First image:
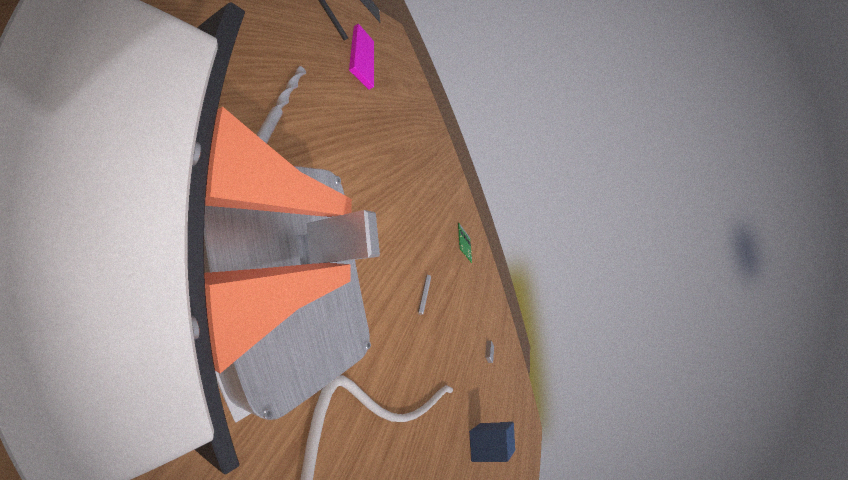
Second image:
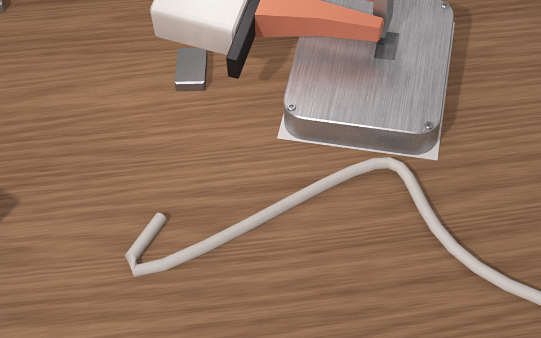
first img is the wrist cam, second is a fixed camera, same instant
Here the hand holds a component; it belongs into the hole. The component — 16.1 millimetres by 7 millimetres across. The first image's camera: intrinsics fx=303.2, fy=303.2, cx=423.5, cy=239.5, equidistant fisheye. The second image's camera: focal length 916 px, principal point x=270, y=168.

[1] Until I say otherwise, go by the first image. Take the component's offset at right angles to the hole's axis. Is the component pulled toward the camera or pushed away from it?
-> pulled

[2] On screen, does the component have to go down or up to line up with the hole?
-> Down

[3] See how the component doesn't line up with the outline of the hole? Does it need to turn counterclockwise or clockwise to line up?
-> counterclockwise

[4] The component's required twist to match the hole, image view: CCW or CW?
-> CCW

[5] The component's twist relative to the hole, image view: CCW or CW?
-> CW
